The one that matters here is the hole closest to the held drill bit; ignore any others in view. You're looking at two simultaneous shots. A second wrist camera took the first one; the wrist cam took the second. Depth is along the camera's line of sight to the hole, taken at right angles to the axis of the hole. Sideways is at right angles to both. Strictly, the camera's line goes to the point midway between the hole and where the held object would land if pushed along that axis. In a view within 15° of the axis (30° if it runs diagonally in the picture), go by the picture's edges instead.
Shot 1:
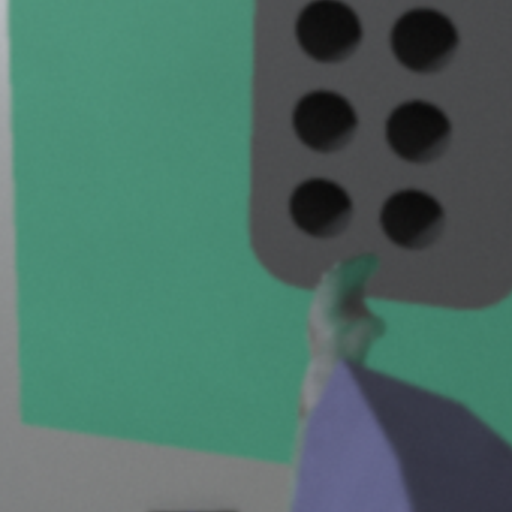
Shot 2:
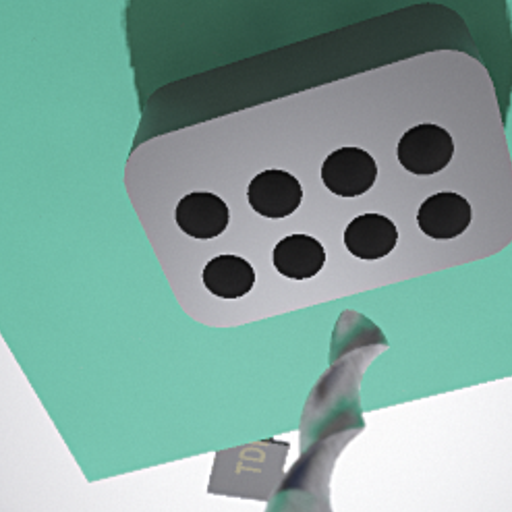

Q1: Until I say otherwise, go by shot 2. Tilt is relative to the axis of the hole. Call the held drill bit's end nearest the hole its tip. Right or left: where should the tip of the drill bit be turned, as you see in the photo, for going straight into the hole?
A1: left

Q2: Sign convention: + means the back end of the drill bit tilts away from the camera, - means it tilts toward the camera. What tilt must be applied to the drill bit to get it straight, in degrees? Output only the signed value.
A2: +8

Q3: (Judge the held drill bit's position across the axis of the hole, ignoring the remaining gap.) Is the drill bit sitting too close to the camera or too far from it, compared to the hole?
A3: Too far

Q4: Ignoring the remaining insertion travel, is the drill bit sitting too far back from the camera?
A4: Yes.
